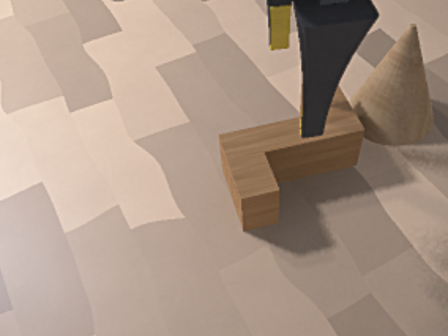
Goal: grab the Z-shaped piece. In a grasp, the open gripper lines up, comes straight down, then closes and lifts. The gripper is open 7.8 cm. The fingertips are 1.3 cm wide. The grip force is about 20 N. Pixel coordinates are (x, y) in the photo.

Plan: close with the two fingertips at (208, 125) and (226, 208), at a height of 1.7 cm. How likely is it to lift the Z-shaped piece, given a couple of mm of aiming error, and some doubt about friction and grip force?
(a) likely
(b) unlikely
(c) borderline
b
